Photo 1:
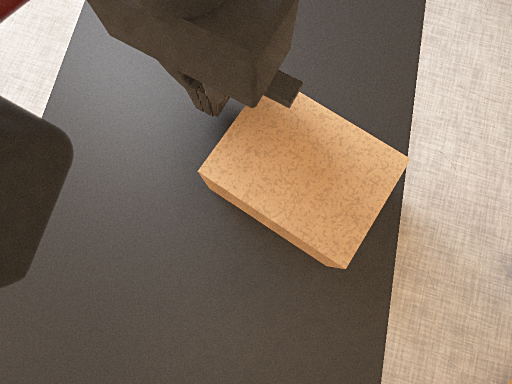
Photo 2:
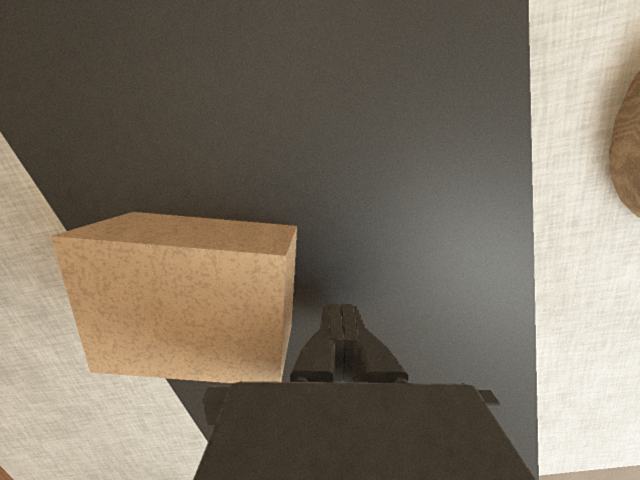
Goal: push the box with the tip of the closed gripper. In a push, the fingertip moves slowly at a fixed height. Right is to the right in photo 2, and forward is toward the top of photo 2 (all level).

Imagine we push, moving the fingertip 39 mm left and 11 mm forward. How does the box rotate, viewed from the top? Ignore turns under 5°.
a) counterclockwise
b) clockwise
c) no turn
c

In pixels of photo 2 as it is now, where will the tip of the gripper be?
(269, 304)

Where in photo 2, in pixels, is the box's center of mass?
(201, 293)

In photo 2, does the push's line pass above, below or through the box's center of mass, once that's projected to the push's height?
Through it
